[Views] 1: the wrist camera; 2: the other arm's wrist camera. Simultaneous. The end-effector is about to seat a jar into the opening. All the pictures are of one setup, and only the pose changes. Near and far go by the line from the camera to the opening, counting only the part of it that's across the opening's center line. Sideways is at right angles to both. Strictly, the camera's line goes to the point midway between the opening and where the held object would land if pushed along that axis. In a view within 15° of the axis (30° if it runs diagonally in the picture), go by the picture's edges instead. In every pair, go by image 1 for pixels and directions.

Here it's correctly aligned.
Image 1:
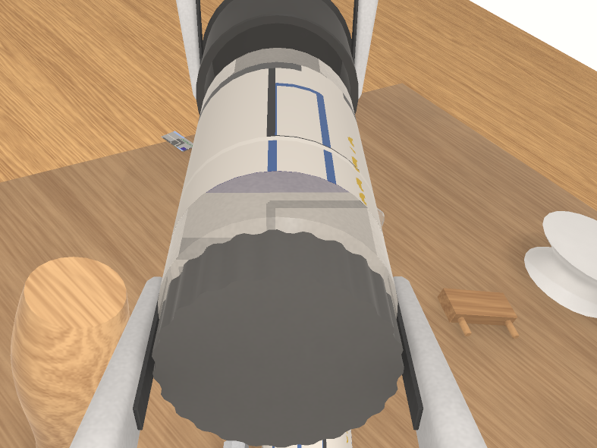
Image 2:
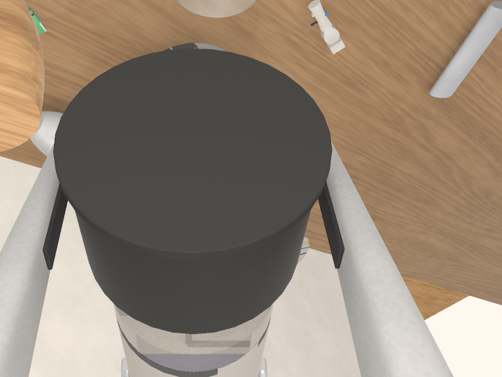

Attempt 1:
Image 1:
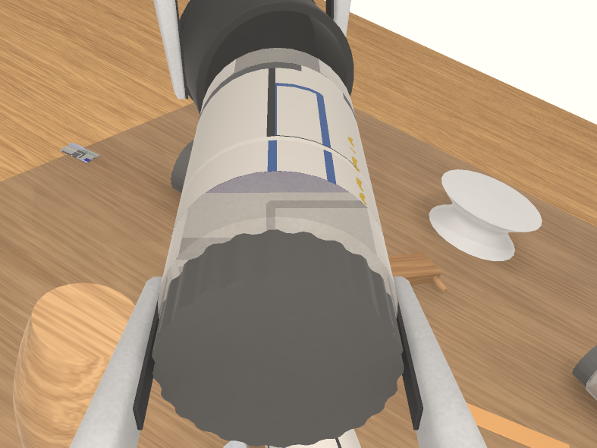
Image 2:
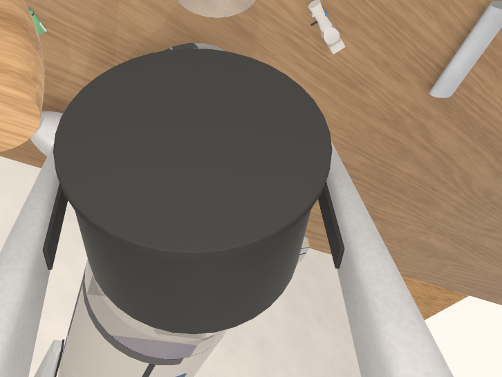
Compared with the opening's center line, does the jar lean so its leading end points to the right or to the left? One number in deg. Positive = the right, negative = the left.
16

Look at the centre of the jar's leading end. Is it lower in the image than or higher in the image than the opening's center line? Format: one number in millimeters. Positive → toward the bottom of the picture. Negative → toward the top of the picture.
3.2

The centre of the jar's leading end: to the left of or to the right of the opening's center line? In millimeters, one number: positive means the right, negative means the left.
-4.9

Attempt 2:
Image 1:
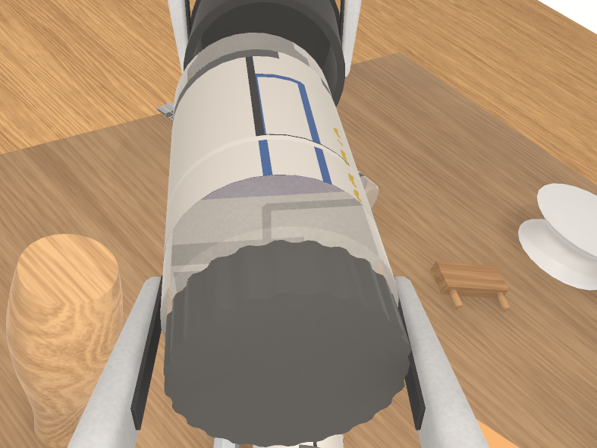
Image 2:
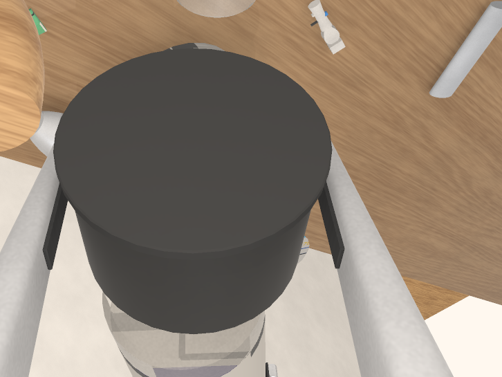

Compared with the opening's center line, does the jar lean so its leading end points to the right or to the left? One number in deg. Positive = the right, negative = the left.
-5

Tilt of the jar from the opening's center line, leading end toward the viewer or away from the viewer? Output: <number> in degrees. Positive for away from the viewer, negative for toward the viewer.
-1

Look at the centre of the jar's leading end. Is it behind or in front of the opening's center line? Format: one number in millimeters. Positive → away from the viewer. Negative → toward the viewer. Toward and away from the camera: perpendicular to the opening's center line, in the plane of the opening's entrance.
-1.0

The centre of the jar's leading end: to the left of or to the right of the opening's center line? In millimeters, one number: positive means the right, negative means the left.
-3.2

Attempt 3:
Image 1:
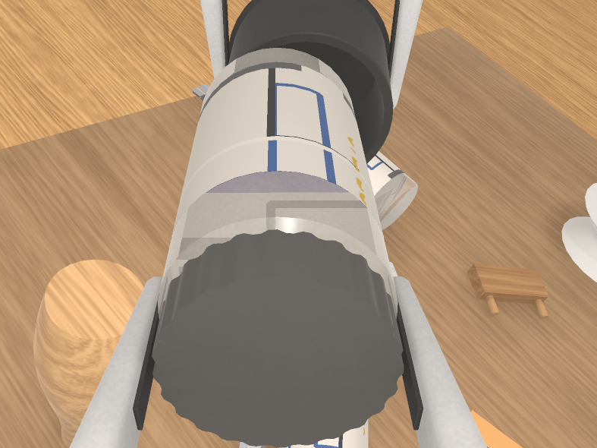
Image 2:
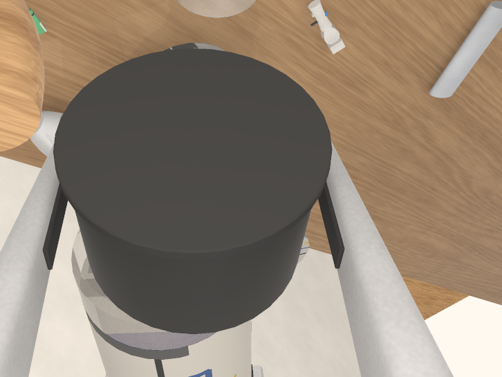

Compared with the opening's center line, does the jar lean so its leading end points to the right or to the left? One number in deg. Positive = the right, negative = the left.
-3

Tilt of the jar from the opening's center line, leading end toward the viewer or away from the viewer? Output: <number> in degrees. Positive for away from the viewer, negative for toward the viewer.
7

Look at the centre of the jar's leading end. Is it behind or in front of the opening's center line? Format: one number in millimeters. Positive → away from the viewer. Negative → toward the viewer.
0.6

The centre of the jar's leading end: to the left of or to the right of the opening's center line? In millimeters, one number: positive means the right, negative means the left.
-8.2

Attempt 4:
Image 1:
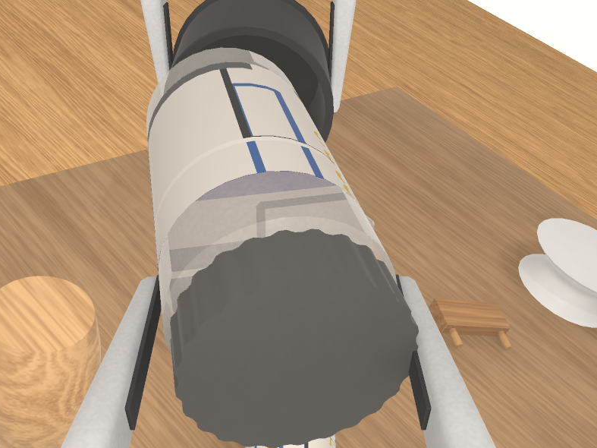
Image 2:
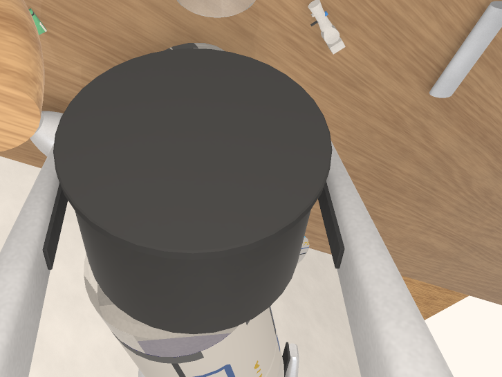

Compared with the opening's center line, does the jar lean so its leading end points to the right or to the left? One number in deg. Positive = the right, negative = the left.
-11

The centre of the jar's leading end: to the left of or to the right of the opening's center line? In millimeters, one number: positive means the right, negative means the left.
-6.8

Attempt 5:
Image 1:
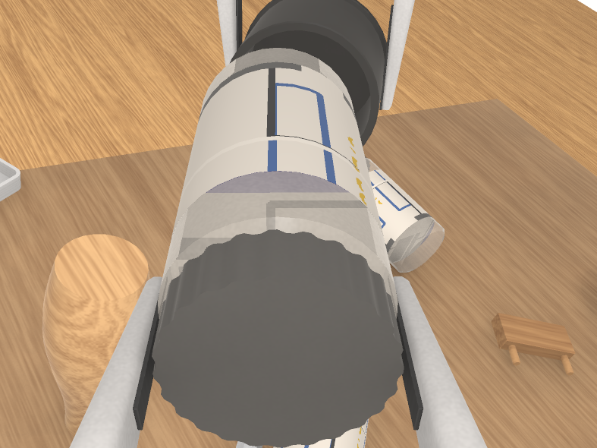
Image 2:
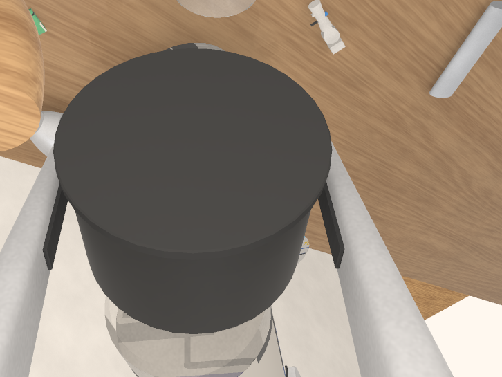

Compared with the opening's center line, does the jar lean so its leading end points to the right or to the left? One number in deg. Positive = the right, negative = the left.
-10

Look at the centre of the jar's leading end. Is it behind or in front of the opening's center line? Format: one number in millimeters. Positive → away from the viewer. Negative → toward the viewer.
-2.2

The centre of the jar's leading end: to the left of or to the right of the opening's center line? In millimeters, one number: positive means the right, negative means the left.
-4.0
